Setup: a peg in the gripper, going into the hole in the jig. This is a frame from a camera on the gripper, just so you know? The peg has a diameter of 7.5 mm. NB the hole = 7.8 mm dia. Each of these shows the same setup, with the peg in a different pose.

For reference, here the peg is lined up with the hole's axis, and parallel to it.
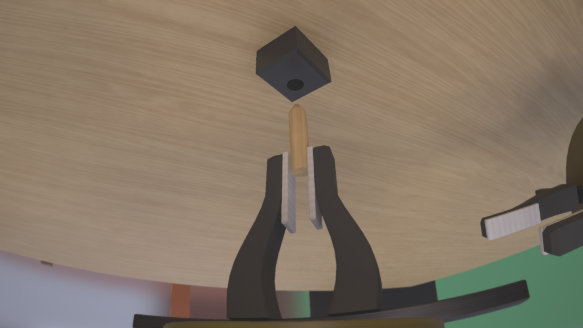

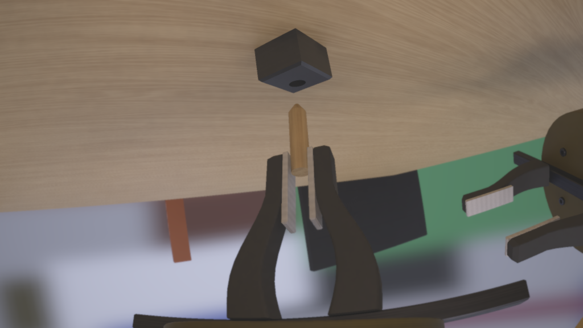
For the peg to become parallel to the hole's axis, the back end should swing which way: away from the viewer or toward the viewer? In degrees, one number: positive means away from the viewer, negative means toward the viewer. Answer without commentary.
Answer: 22

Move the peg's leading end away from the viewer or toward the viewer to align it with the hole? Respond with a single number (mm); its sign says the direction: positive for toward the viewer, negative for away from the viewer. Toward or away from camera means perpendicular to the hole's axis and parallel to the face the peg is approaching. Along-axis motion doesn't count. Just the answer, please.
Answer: -5.8
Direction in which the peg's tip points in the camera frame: [-0.04, -0.87, 0.49]
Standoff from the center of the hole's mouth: 12.2 mm
